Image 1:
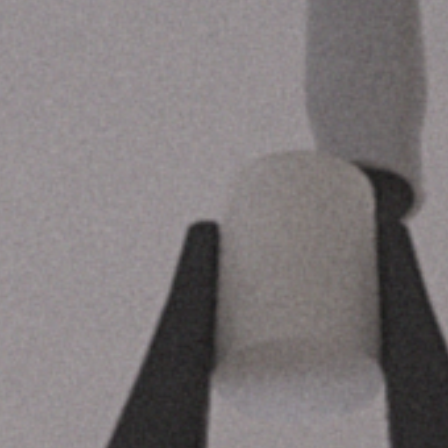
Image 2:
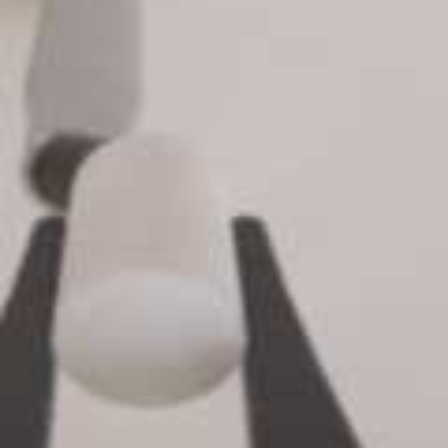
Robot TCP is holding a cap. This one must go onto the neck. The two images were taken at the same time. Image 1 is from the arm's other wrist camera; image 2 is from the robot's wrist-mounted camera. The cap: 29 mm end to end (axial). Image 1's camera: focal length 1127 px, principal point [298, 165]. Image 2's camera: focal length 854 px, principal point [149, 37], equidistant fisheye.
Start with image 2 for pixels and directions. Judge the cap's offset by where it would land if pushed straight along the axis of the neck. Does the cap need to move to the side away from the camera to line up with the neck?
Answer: No
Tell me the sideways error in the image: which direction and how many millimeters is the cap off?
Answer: Right, 10 mm
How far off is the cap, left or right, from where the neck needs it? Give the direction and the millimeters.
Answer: 10 mm right
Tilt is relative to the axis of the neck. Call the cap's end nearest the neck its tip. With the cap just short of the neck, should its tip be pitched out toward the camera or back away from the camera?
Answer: Out toward the camera
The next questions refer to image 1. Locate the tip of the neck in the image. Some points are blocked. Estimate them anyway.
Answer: [369, 199]
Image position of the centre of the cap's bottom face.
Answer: [298, 198]
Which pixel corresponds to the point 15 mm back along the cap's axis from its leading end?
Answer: [298, 286]
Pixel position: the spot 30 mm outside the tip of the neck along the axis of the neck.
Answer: [376, 376]
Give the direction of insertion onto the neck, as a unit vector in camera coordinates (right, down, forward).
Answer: [0.02, -0.72, 0.70]
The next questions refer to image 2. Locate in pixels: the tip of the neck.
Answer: [75, 176]
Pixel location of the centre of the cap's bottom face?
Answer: [149, 198]
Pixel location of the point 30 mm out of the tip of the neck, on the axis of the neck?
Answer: [61, 334]
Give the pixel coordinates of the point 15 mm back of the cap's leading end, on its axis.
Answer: [149, 265]
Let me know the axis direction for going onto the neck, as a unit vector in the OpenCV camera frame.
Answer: [-0.02, -0.45, 0.89]
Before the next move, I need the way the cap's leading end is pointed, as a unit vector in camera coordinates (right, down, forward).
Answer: [0.00, -0.39, 0.92]
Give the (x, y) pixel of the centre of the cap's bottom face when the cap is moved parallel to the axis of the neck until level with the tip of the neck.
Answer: [149, 189]
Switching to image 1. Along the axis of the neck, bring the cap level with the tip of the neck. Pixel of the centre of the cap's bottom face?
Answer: [298, 187]
